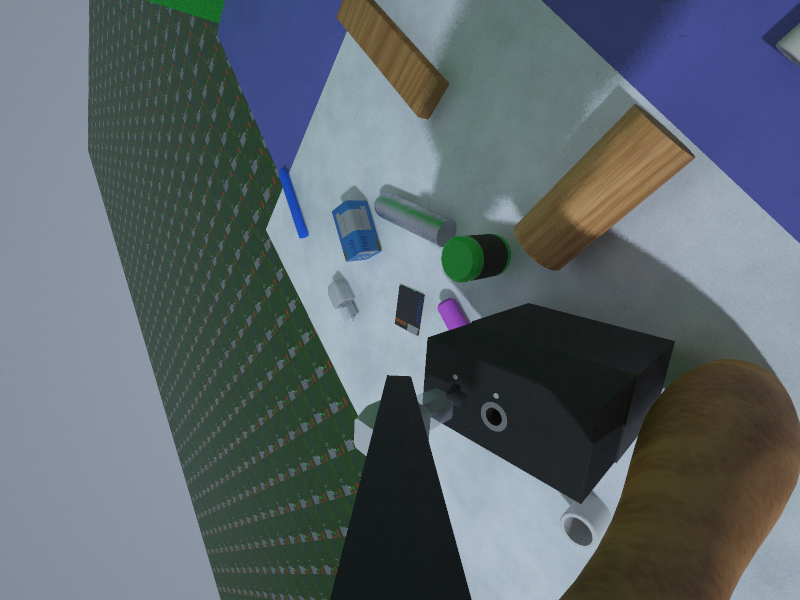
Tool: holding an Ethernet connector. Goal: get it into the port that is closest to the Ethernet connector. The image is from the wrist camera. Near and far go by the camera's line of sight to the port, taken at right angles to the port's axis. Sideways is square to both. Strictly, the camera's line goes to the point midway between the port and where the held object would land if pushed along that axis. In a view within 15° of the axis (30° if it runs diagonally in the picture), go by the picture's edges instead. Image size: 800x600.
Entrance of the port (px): (453, 396)
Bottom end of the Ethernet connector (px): (440, 403)
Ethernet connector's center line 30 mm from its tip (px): (380, 434)
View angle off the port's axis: 45°
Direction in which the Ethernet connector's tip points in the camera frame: [0.72, -0.15, 0.68]
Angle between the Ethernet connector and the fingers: 46°
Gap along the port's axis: 11.0 mm
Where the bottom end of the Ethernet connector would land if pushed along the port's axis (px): (459, 394)
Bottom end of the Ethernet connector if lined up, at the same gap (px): (435, 405)
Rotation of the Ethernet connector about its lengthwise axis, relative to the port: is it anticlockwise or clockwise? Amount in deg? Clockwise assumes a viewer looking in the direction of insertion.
0°
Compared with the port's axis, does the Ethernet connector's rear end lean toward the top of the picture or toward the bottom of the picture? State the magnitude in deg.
0°
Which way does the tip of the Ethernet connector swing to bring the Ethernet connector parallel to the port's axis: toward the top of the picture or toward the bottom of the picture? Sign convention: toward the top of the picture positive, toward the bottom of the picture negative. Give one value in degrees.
0
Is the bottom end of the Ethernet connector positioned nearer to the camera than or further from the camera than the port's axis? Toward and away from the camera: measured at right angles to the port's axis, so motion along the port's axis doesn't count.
Nearer
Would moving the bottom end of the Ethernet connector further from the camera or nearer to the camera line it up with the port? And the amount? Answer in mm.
Further, 3.3 mm
